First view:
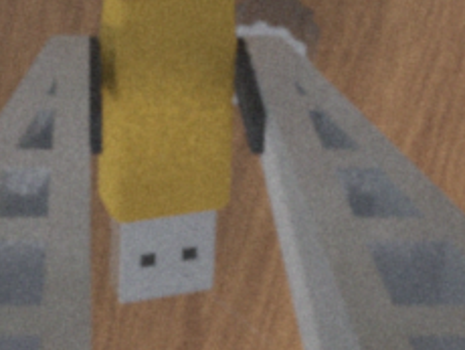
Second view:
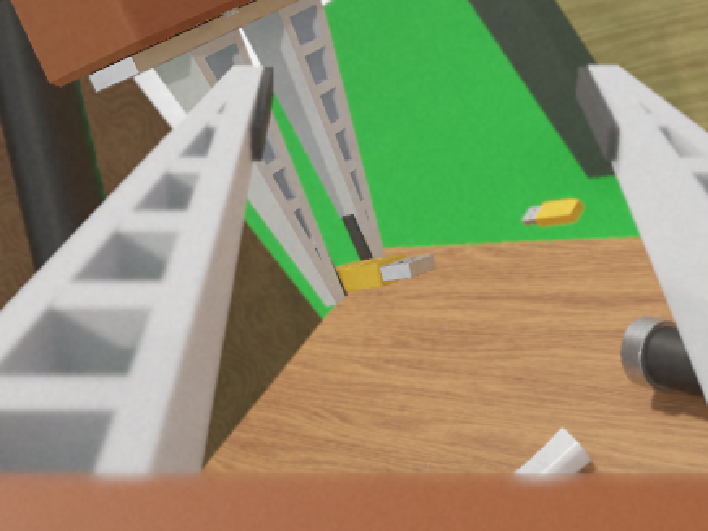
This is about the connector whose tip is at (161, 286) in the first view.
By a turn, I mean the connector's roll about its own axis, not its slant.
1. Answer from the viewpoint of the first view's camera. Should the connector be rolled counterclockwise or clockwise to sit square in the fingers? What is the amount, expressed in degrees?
15° clockwise
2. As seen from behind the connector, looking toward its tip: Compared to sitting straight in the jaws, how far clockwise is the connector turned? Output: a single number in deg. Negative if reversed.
-15
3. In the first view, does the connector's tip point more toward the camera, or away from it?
Away
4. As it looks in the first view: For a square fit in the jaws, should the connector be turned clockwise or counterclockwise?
Clockwise
